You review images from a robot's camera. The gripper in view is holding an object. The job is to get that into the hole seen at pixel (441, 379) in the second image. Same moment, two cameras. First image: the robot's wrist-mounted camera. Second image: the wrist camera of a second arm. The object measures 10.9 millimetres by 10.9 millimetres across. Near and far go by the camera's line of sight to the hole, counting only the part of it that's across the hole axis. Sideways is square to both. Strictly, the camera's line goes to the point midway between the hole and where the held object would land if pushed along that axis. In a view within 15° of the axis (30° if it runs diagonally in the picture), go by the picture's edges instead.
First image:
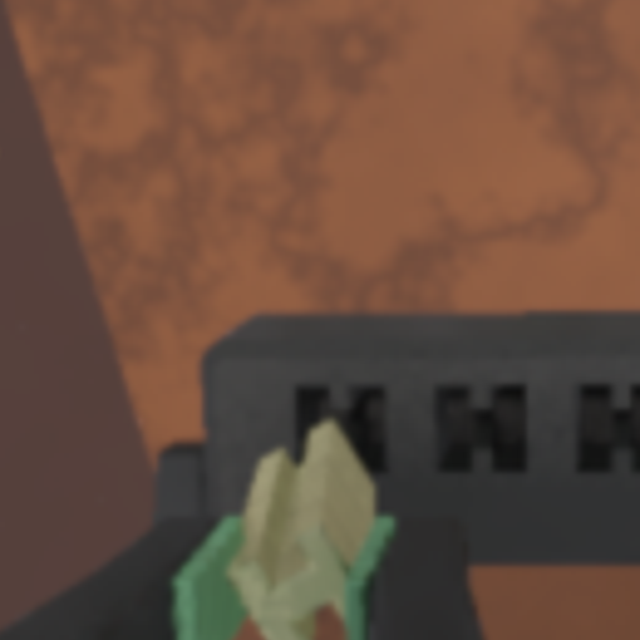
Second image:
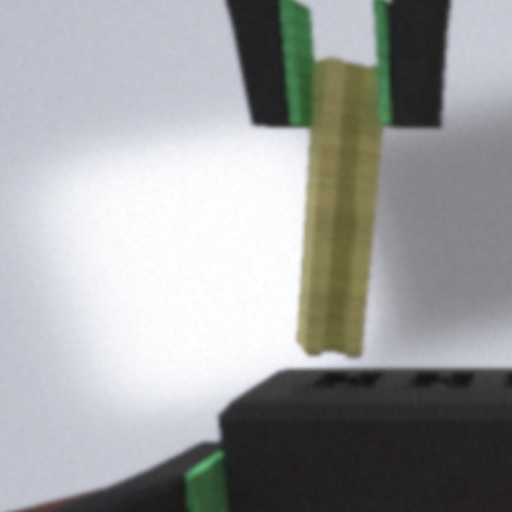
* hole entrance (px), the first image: (481, 429)
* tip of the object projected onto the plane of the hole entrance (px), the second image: (330, 384)
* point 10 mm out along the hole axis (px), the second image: (439, 331)
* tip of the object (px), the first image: (318, 473)

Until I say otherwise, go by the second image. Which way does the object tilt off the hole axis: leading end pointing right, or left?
left
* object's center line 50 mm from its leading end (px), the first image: (303, 583)
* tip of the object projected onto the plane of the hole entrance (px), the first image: (326, 461)

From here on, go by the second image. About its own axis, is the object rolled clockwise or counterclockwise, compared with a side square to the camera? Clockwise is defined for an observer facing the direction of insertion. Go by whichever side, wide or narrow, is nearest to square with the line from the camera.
counterclockwise
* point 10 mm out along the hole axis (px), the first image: (475, 447)

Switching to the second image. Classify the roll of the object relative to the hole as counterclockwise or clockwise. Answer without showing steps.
counterclockwise
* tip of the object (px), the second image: (327, 351)
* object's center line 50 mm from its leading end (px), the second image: (348, 88)

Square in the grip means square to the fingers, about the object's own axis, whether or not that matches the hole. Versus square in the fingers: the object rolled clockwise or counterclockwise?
counterclockwise

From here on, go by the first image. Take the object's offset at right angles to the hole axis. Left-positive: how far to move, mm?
-16.8 mm

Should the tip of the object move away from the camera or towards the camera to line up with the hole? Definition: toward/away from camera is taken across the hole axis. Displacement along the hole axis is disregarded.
towards

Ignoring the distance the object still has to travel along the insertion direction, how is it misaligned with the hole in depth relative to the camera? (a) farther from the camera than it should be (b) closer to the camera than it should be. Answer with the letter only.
a

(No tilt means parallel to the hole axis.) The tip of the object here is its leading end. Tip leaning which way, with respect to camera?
Away from the camera.

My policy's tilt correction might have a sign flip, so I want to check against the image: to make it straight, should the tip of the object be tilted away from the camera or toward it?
The tip should be tilted toward the camera.
